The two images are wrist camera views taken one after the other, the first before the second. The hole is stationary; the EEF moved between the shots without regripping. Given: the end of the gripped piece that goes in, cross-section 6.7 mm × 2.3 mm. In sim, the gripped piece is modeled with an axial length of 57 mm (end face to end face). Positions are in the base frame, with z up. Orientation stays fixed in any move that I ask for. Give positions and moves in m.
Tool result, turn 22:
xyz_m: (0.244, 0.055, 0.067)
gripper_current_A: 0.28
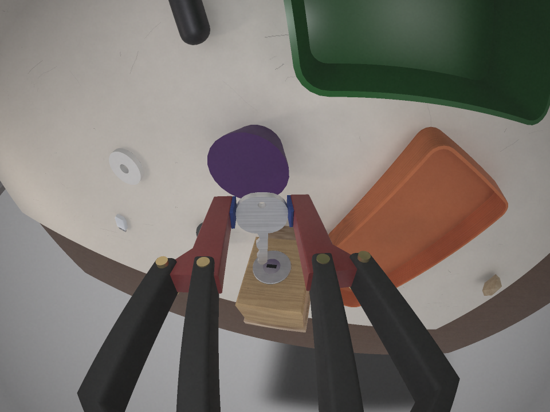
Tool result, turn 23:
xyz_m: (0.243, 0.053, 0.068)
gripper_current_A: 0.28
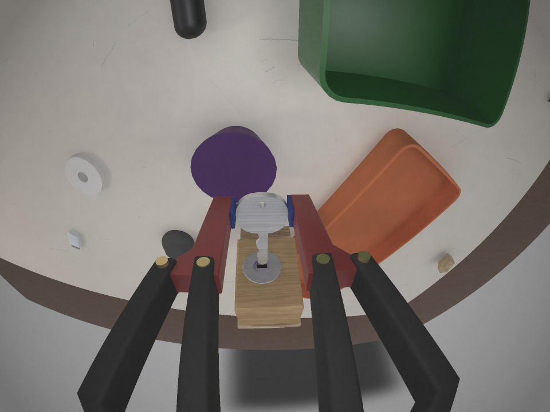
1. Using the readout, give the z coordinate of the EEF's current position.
0.068
